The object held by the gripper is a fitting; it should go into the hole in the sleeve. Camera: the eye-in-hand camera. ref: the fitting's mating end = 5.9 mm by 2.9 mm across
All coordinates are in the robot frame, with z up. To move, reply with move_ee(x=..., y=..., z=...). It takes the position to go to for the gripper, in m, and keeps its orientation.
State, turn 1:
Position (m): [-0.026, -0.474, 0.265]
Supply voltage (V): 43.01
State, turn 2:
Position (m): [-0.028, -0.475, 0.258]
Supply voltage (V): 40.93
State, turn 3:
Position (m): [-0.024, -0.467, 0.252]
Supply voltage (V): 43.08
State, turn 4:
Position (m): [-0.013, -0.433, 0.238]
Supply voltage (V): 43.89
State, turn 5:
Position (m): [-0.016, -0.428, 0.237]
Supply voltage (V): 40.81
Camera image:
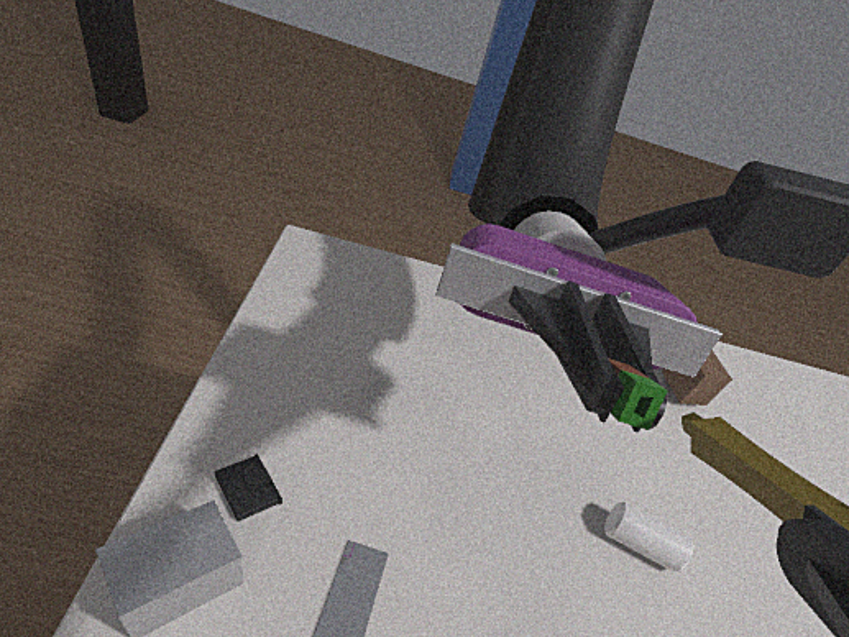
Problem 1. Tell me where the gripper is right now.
[-0.016, -0.428, 0.237]
